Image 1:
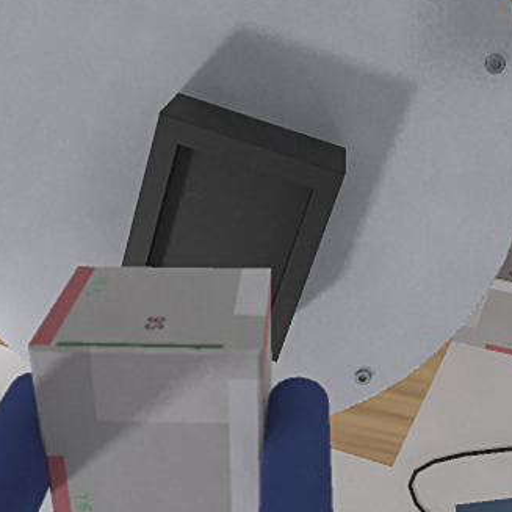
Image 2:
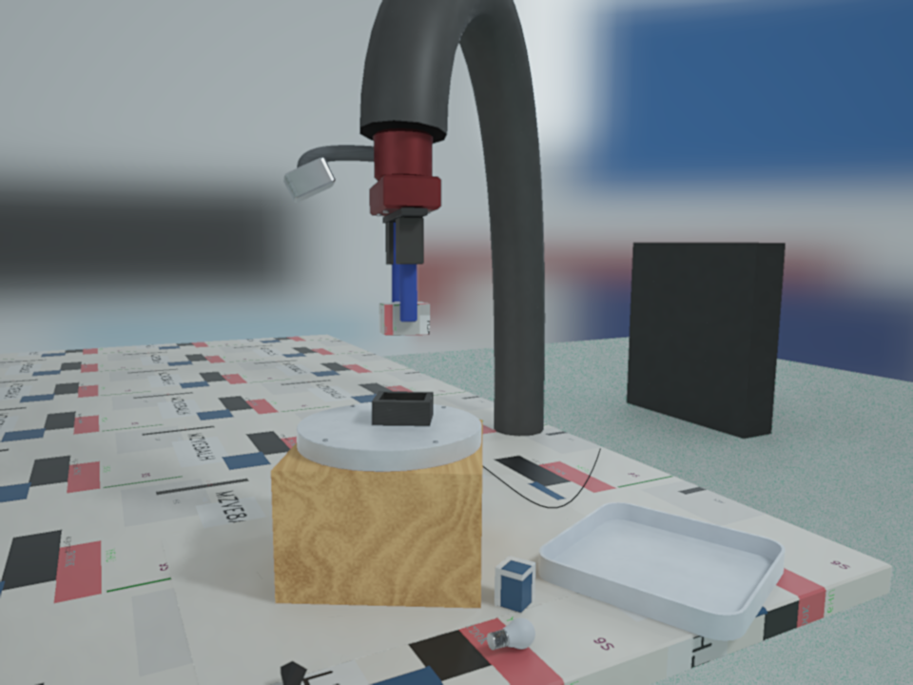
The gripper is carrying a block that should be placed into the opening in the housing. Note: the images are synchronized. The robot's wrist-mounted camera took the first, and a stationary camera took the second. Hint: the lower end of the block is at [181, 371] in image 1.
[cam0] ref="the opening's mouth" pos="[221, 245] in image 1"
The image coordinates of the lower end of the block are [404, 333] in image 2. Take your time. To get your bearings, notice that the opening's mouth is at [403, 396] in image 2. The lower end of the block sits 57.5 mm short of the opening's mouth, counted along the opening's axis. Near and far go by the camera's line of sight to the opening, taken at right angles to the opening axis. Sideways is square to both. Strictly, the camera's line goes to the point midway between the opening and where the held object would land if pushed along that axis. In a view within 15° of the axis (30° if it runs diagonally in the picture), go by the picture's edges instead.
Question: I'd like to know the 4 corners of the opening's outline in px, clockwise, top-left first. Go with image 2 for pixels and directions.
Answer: [383, 392], [427, 392], [424, 400], [378, 400]

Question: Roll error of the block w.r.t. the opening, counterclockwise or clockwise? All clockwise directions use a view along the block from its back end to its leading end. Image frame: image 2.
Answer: Counterclockwise

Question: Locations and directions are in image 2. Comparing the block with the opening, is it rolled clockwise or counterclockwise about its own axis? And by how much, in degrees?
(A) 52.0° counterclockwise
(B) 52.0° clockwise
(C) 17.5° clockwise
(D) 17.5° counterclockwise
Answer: D

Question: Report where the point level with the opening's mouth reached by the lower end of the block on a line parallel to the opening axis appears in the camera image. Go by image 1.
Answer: [226, 250]

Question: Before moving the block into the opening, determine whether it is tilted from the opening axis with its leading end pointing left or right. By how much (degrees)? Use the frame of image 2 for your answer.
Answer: 0.1° left

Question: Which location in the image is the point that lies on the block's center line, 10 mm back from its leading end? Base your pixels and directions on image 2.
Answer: [404, 322]

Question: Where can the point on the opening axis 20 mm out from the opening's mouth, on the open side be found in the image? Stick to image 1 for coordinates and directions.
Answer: [208, 279]

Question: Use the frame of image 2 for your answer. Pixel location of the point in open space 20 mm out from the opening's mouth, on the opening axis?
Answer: [403, 374]

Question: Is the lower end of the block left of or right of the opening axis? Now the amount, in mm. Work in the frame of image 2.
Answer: 0.9 mm right

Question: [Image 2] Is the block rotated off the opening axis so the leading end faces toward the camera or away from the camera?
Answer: Toward

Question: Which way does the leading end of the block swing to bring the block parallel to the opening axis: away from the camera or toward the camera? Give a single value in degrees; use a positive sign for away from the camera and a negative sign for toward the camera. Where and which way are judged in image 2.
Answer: 2.6

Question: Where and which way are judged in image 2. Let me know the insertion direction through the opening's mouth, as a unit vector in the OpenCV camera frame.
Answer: [-0.01, 0.99, 0.14]

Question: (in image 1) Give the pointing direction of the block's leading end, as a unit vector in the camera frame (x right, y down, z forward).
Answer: [0.05, -0.44, 0.90]

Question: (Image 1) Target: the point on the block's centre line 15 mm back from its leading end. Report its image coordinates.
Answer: [167, 419]

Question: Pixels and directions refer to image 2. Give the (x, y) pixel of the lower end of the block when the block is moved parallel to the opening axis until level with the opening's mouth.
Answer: [404, 396]

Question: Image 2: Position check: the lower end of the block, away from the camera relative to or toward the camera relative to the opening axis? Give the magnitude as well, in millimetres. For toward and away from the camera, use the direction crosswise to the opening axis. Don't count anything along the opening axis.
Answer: 1.2 mm away
